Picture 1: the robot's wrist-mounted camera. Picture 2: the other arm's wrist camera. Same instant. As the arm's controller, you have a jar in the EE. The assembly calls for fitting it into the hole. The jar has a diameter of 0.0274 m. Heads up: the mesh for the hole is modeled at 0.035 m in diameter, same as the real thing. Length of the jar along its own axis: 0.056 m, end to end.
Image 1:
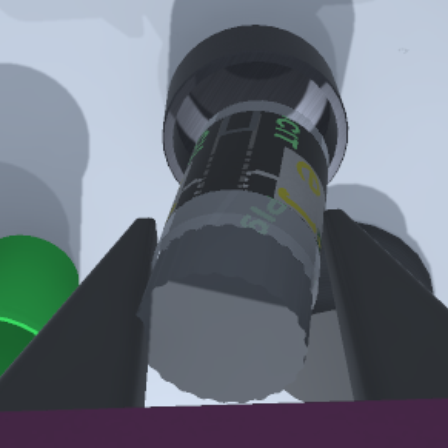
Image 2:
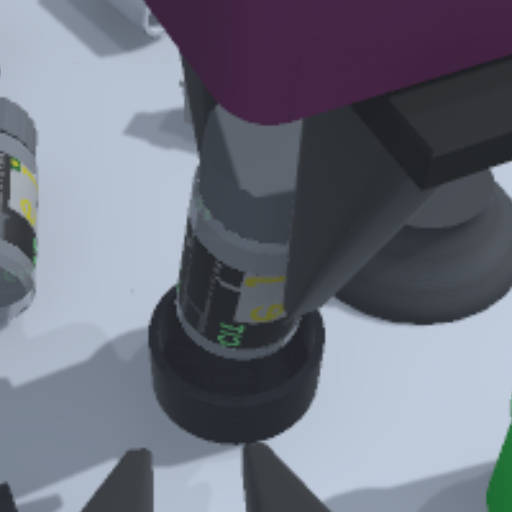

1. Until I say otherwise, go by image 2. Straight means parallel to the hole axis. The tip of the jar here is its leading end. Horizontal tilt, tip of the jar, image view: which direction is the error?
Left

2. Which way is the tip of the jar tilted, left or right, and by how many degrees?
Left, 7 degrees

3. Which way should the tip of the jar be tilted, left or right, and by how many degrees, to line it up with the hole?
Right, 7 degrees

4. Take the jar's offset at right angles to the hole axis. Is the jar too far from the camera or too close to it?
Too far from the camera, by 1 mm.

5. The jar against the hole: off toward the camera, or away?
away

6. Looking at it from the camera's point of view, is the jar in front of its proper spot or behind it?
behind

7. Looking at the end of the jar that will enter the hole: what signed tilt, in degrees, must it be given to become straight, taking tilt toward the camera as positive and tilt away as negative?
7°

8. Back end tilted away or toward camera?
toward
